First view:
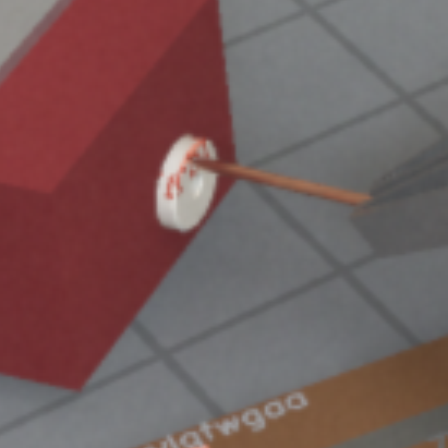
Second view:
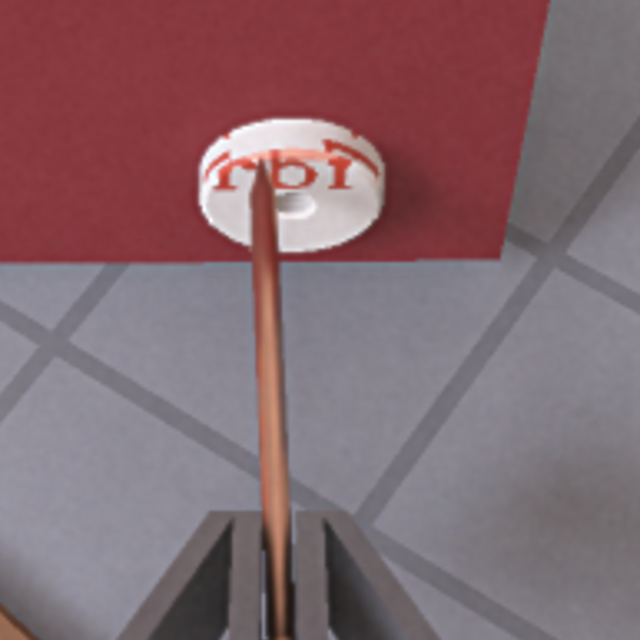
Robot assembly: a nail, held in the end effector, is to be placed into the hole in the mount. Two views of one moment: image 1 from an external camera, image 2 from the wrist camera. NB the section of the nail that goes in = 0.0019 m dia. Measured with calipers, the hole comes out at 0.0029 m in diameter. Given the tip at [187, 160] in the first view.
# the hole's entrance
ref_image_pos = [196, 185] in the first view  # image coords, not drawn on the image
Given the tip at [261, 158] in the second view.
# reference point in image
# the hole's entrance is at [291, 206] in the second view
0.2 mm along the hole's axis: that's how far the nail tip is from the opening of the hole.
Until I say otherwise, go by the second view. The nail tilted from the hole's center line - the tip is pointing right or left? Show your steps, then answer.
Tip at [261, 158]
30 mm back along its center line: [279, 583]
If it were straight, that would be at [259, 573]
The difference has a component of 19.4 px right
At about 16.29 px/mm, that's 19.4 / 16.29 = 1.2 mm
Its tail end leans asin(1.2 / 30) = 2° that way, so its tip points left
Answer: left

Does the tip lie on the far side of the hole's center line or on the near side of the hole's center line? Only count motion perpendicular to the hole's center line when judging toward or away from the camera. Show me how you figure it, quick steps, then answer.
The second view: tip at [261, 158], hole at [291, 206]
The first view: tip at [187, 160], hole at [196, 185]
Let g be the gap along the axis, d the offset away from the second view's camera, and s the offset to the right in the second view
s ≈ -2.1 mm
In the second view it looks -3.2 mm out along the axis: 0.84 g + 0.54 d + 0.01 s = -3.2
In the first view it looks -3.1 mm across the axis (down is positive): 0.74 d - 0.67 s = -3.1
Solving: g = 0.1 mm, d = -6.1 mm
Answer: near side

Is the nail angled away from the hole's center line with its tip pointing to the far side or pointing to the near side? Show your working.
If it were straight, the nail would be seen about 56° from end-on
It's seen about 59° from end-on
Its tail end leans 59 - 56 = 3° to the far side, so its tip points to the near side
Answer: near side
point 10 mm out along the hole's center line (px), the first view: [263, 199]
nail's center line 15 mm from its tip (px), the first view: [289, 184]
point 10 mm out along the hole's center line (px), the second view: [292, 331]
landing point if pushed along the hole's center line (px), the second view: [261, 156]
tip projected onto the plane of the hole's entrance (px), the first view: [186, 159]
